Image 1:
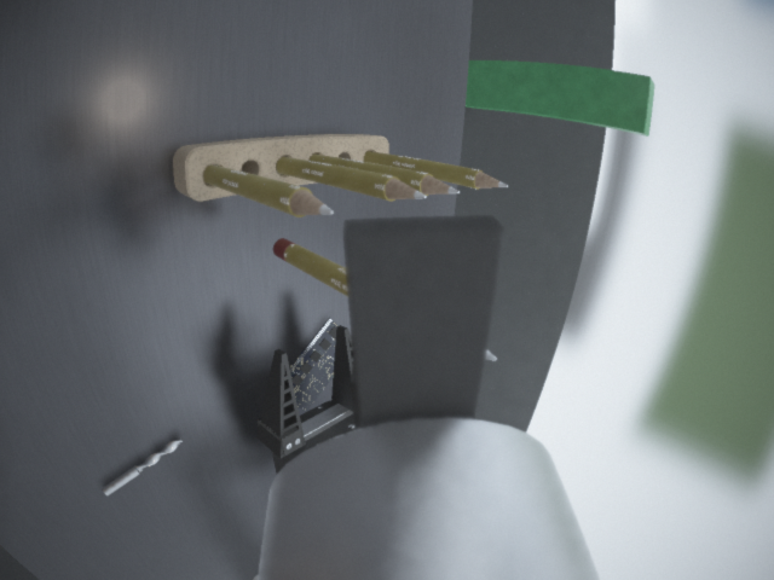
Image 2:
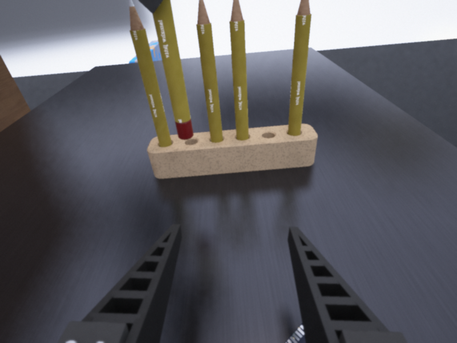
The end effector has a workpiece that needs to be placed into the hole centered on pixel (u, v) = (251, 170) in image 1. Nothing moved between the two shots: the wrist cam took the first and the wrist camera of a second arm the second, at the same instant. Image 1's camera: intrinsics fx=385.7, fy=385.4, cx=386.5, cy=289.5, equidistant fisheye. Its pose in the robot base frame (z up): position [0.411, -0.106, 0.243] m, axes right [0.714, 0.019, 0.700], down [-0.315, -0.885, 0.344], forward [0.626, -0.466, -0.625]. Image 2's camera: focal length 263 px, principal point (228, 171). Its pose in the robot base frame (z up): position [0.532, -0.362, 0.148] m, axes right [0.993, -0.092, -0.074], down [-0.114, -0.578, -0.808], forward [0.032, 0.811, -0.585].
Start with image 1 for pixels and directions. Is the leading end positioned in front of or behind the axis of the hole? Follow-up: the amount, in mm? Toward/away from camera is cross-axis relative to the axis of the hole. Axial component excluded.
23.1 mm behind

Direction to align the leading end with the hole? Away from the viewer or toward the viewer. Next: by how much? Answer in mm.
23.1 mm toward
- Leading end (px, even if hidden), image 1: (280, 247)
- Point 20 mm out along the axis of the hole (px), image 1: (266, 173)
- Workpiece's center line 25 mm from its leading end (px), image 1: (304, 259)
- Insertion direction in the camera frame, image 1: [-0.70, -0.34, 0.63]
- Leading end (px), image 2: (186, 136)
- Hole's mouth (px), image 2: (191, 141)
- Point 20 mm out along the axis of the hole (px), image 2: (187, 121)
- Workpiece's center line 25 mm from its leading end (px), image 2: (179, 104)
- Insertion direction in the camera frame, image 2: [0.07, 0.81, 0.58]
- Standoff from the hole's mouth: 27.0 mm
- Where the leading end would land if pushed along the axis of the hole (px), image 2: (191, 166)
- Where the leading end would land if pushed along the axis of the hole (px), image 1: (259, 236)
